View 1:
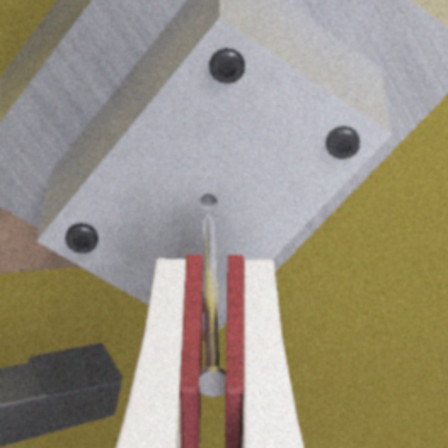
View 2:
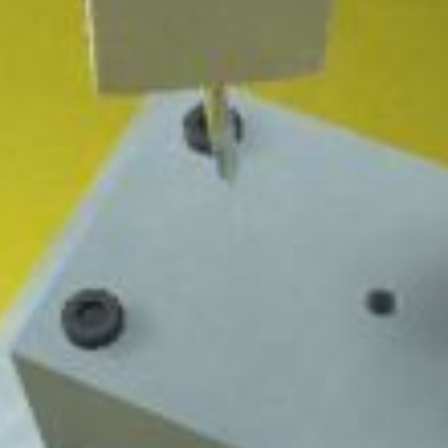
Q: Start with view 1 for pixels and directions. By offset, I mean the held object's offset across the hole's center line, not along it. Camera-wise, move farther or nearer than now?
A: Farther

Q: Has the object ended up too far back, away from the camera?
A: No

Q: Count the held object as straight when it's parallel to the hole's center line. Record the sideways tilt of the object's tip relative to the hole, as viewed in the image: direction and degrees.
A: Left, 2°
